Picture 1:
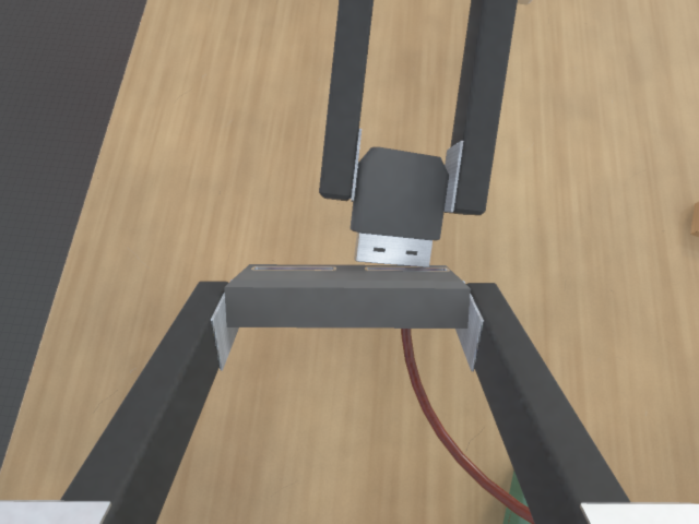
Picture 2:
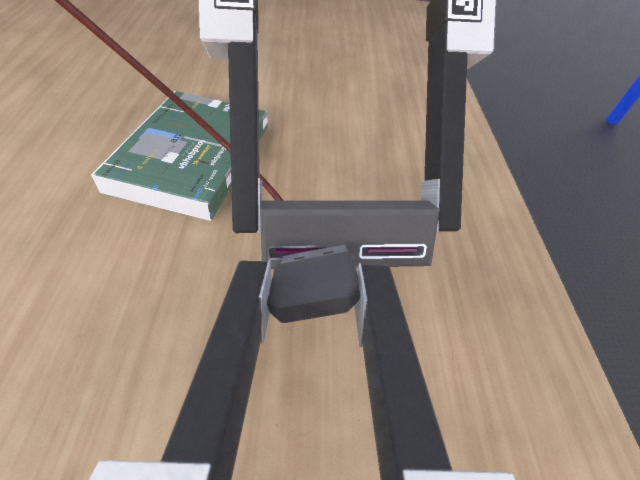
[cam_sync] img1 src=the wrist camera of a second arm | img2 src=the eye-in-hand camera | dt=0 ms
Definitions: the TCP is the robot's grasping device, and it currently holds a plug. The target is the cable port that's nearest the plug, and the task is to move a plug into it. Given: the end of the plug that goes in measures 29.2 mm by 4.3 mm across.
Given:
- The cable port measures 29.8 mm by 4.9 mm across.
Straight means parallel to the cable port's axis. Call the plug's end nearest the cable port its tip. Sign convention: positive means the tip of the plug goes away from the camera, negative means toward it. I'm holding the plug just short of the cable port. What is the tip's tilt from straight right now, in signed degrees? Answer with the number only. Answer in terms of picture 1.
-6
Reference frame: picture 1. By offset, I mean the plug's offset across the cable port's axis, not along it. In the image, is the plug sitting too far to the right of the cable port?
No
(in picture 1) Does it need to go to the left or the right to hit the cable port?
right
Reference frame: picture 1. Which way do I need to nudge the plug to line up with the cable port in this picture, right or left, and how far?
Right, 5.7 mm
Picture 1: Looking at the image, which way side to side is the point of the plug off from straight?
Left
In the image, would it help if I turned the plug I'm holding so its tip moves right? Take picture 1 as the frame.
Yes
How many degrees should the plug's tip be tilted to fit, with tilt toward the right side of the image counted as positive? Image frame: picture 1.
5°
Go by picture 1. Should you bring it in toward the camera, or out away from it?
Out away from it
